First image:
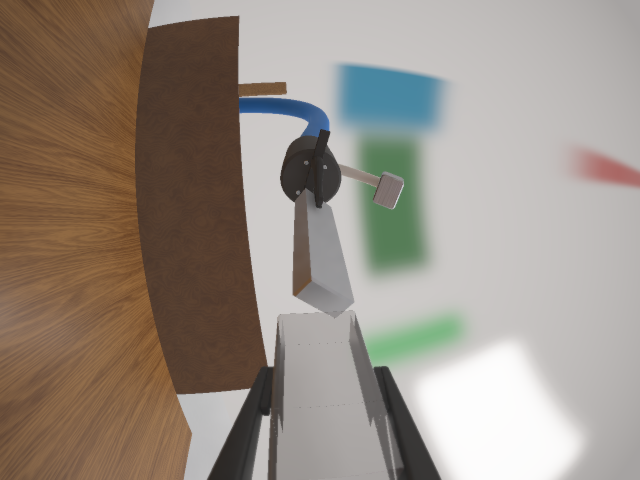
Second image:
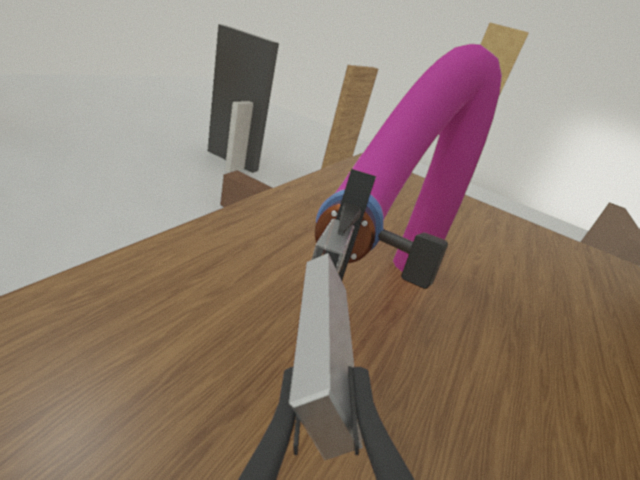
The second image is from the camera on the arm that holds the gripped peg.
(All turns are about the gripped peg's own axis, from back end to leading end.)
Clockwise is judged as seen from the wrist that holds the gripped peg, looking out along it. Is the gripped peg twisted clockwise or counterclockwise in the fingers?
counterclockwise
